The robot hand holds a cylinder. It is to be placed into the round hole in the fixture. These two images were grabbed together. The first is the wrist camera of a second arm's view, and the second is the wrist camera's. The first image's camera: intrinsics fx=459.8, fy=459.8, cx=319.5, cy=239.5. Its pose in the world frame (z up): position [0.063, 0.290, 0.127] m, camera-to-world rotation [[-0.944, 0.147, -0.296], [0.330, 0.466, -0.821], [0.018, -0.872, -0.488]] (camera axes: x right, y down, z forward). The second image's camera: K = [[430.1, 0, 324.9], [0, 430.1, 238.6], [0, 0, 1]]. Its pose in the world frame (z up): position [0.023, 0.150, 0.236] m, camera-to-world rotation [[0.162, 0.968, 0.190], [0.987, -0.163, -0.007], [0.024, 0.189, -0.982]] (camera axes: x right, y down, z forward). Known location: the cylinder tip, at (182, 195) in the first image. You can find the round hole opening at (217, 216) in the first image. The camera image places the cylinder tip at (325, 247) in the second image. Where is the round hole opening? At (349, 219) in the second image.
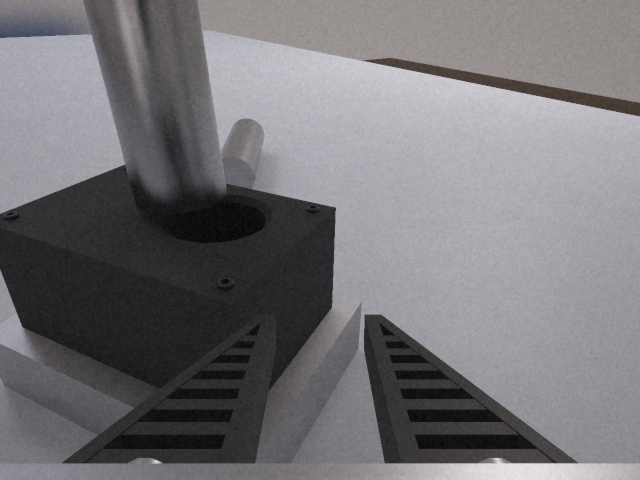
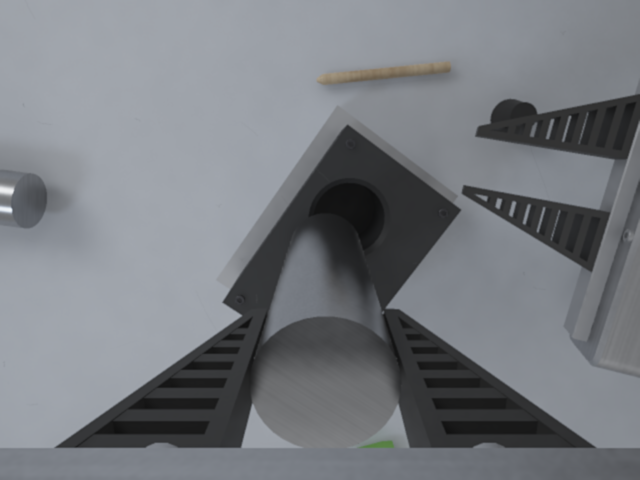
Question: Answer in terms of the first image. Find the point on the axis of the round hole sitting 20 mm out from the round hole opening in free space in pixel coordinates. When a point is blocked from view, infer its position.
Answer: (211, 153)
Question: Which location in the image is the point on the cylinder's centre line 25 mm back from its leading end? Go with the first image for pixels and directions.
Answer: (165, 117)
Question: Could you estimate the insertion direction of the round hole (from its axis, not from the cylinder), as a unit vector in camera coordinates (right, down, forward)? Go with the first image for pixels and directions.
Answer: [-0.02, 0.87, 0.49]
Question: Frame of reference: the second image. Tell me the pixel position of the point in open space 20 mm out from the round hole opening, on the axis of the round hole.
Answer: (353, 227)
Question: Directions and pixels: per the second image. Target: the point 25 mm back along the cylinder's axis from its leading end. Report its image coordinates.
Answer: (325, 267)
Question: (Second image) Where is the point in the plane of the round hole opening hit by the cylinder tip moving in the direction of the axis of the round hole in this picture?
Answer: (325, 246)
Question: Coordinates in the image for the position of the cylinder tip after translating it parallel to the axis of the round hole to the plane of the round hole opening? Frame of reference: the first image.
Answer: (183, 204)
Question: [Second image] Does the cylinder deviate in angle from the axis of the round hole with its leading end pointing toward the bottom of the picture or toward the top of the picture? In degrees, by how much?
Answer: 3.5° up
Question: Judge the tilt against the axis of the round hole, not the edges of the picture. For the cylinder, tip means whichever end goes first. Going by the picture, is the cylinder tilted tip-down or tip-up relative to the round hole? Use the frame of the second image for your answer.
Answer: tip-up
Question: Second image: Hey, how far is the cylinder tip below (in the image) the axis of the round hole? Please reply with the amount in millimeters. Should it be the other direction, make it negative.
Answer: 11.0
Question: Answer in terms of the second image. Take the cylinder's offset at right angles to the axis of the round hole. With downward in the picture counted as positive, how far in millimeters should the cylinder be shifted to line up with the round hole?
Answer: -11.0 mm
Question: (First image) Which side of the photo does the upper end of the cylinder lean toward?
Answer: The left.
